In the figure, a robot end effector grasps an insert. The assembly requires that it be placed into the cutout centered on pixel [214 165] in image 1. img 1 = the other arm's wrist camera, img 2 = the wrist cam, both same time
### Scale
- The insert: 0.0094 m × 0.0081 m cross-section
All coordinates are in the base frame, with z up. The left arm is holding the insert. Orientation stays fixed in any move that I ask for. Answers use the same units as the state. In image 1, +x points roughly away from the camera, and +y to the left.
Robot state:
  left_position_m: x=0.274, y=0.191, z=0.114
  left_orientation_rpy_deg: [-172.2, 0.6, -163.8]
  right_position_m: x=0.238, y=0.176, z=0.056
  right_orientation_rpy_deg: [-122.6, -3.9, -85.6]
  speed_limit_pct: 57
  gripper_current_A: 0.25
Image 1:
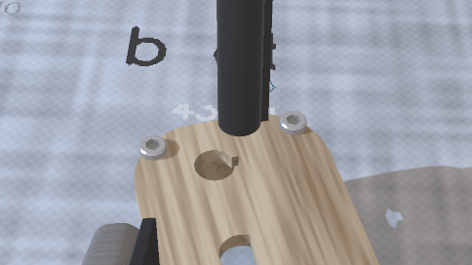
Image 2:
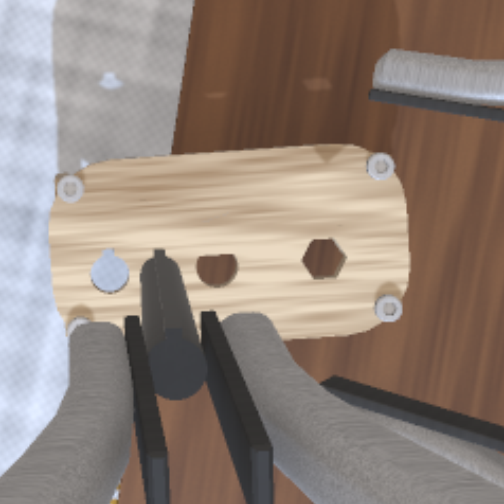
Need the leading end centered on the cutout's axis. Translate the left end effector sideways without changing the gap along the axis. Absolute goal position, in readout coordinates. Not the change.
x=0.283, y=0.196, z=0.114
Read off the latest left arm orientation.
[-172.2, 0.6, -163.8]
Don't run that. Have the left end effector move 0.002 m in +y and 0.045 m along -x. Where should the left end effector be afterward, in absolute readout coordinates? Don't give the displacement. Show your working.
Now at x=0.274, y=0.191, z=0.114
Move by x=-0.045, y=0.002, z=0.000
x: 0.274 - 0.045 = 0.229
y: 0.191 + 0.002 = 0.193
z: 0.114 + 0.000 = 0.114
Final answer: x=0.229, y=0.193, z=0.114
